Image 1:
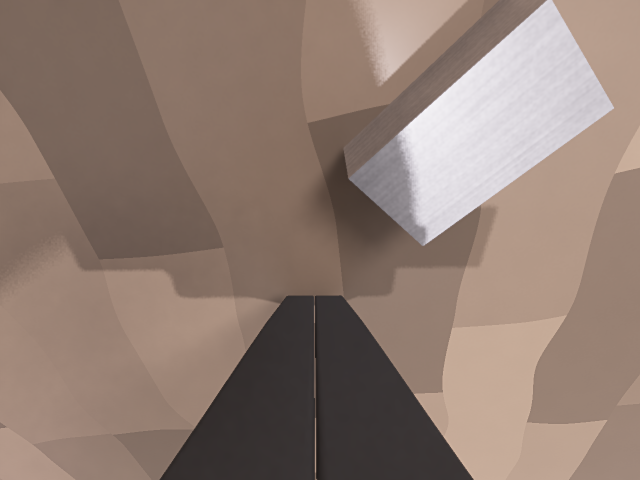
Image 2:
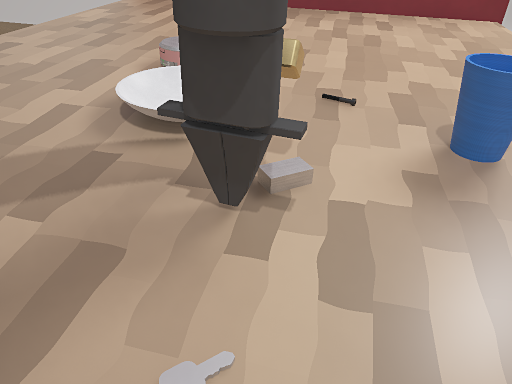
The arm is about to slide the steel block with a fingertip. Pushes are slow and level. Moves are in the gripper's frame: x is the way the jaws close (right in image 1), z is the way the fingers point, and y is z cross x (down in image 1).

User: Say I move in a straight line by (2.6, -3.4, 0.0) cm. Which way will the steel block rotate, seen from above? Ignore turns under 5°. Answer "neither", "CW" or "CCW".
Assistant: CCW
